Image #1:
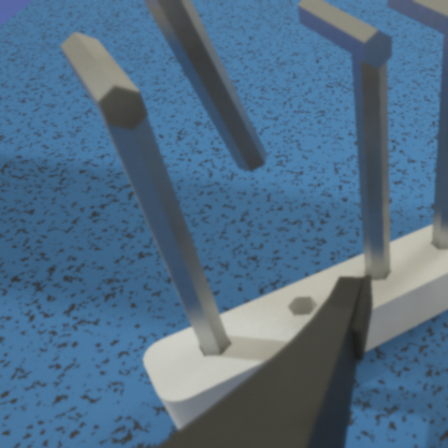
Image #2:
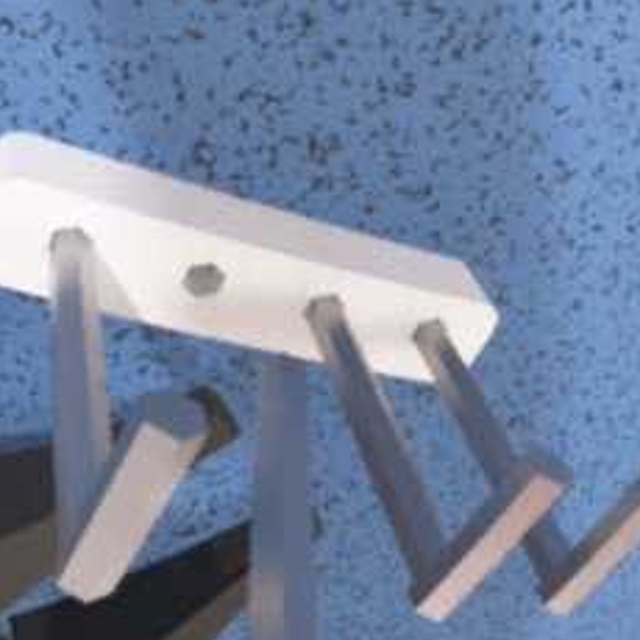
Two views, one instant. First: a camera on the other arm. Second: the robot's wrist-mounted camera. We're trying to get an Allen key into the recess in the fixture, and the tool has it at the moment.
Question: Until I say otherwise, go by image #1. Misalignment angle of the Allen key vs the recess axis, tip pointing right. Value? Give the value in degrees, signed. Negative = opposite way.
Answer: +13
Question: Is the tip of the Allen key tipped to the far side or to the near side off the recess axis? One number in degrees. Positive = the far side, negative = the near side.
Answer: +5
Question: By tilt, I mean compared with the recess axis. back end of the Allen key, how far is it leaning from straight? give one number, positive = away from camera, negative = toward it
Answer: -5°
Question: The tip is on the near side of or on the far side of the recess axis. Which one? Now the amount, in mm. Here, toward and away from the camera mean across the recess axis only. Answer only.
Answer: 12.8 mm to the far side
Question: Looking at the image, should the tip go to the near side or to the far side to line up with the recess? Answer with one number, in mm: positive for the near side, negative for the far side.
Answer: +12.8
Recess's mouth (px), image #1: (302, 305)
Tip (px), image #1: (253, 162)
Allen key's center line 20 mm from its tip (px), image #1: (214, 88)
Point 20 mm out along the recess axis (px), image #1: (292, 251)
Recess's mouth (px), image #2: (203, 280)
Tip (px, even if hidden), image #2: (282, 370)
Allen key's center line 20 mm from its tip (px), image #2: (282, 469)
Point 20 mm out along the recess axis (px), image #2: (222, 352)
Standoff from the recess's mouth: 38.8 mm
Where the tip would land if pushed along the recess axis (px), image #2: (232, 221)
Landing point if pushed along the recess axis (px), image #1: (280, 279)
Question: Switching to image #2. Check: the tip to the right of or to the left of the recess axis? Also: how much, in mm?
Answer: 7.8 mm right
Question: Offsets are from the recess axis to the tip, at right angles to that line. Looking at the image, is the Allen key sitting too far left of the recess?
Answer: No
